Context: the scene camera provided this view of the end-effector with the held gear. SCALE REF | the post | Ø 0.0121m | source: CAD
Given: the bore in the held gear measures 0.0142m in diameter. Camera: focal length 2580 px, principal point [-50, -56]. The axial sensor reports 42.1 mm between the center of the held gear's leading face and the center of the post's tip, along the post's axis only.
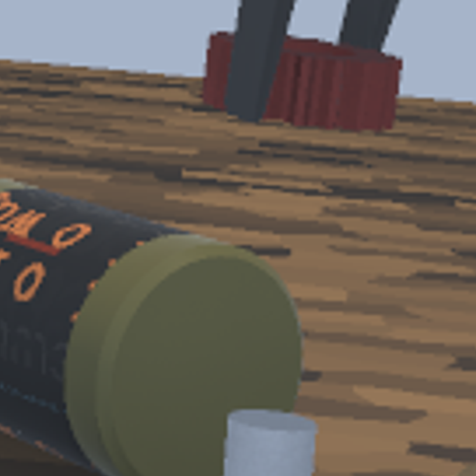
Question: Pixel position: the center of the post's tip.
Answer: [272, 420]
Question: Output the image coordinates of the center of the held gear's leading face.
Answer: [297, 112]
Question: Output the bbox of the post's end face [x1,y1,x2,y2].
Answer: [228, 409, 316, 431]
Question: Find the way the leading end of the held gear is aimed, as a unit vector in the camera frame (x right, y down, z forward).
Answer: [-0.12, 0.99, 0.08]
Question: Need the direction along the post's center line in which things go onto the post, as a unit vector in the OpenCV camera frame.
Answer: [-0.08, 1.00, 0.05]
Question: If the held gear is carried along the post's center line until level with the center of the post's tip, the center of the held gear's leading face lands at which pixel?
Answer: [270, 411]
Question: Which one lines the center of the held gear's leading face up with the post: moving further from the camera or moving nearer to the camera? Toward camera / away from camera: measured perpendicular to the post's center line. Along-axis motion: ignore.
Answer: Nearer
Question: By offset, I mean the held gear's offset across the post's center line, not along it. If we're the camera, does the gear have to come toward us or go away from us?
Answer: toward us
